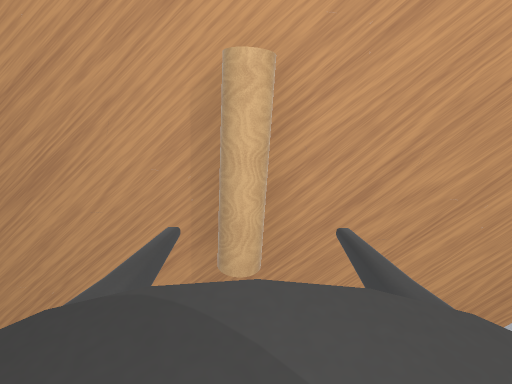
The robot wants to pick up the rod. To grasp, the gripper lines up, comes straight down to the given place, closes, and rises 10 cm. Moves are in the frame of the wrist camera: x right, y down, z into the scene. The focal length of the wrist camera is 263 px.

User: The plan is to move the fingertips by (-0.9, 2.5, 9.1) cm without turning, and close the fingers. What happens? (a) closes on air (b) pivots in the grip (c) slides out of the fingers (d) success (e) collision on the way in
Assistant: d

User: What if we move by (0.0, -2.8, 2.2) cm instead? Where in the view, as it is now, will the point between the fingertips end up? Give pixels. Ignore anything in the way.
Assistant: (257, 176)

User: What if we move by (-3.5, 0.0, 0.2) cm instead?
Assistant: (185, 231)

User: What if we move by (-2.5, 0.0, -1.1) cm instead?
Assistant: (201, 235)

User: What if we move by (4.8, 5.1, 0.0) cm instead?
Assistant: (359, 339)
